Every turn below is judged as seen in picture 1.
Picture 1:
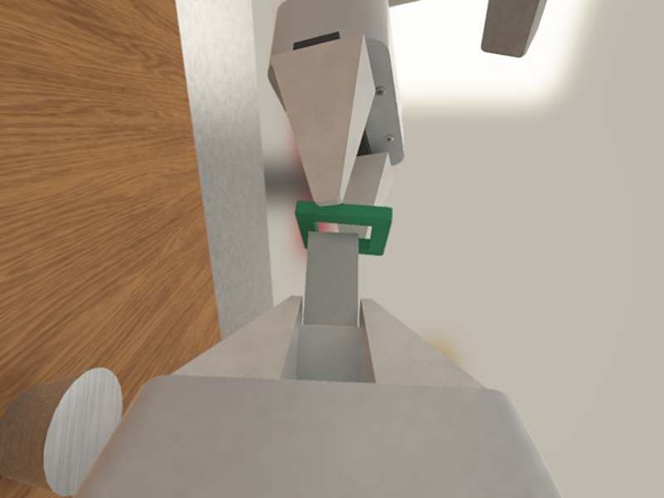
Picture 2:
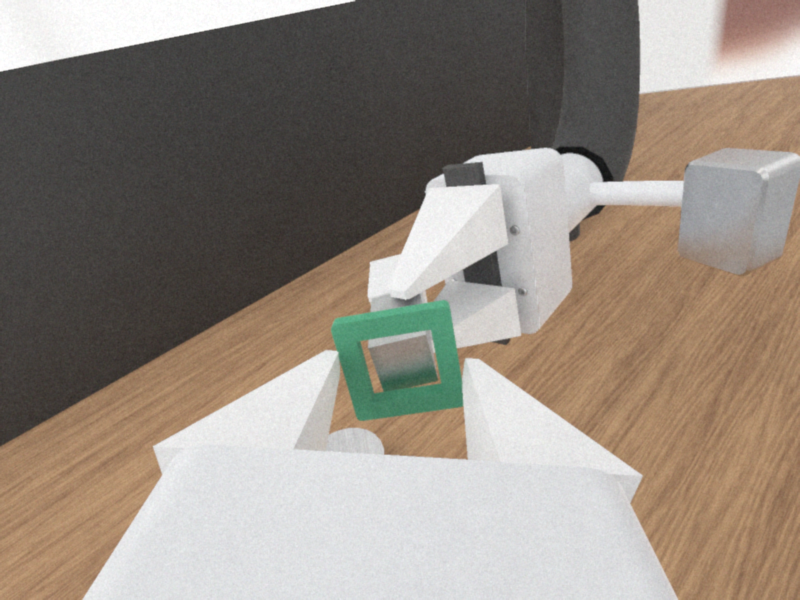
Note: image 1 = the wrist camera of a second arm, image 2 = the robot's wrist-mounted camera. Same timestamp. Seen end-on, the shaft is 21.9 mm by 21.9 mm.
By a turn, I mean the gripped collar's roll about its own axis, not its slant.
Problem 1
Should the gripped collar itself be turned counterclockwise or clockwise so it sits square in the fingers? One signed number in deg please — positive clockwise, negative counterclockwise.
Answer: -14
